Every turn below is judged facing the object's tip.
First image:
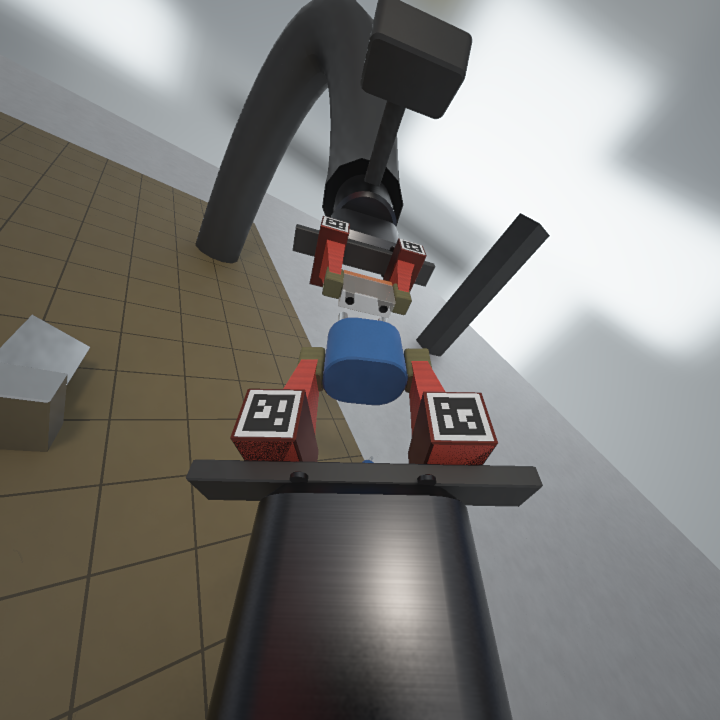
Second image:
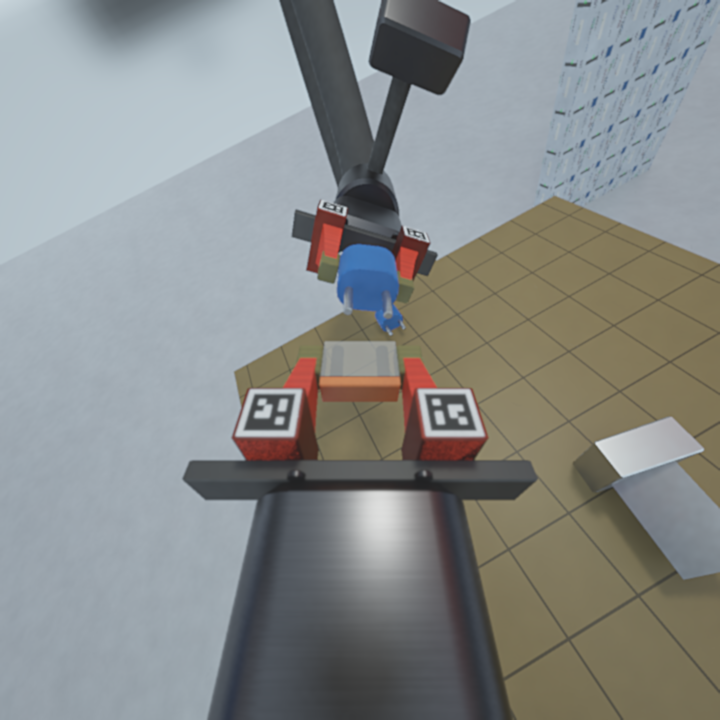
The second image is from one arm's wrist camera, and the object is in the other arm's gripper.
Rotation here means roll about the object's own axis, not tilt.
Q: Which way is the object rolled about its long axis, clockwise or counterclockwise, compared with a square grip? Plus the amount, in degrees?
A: Counterclockwise, 9 deg
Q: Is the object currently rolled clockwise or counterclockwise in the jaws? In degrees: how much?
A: Counterclockwise, 9 deg
